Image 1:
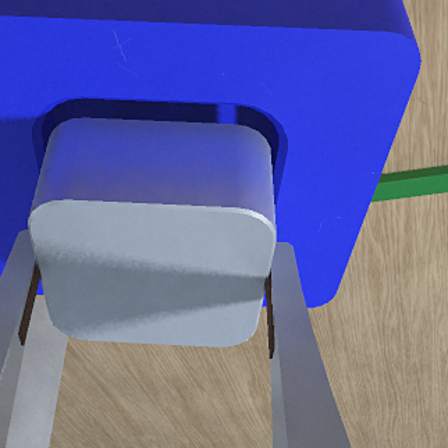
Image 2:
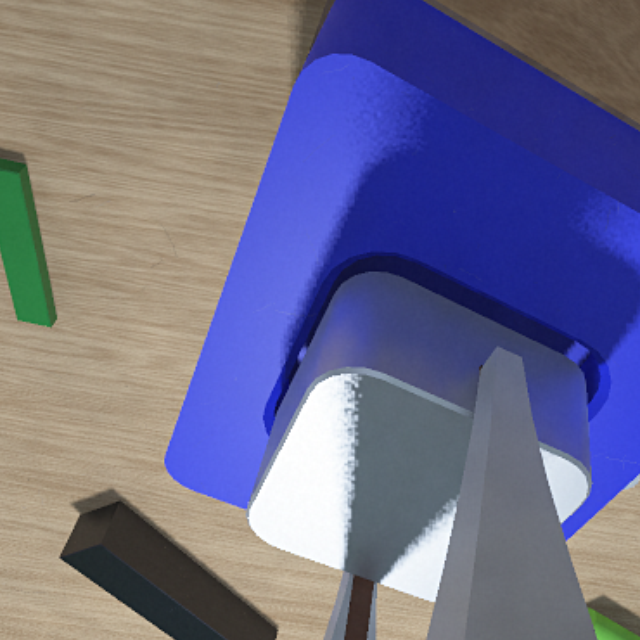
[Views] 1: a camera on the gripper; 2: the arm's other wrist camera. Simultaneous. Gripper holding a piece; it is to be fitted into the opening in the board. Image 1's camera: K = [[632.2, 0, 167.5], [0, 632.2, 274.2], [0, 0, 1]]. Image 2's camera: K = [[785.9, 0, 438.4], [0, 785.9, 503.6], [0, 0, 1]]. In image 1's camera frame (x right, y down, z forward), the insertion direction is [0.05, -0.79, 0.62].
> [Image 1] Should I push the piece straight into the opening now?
Yes. It's lined up and straight, so push it straight in.
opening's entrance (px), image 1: (159, 197)
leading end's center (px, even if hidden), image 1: (159, 201)
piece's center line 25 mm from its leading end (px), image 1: (153, 275)
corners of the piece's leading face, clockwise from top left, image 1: (47, 116), (272, 126), (247, 267), (71, 259)
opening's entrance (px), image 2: (429, 408)
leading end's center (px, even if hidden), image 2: (423, 407)
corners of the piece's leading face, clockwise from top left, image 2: (356, 256), (600, 373), (472, 516), (268, 436)
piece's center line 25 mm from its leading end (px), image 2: (411, 495)
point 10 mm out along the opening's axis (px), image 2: (424, 441)
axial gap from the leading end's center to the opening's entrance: 0.2 mm
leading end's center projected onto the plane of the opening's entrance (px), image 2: (424, 406)
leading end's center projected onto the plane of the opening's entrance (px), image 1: (159, 200)
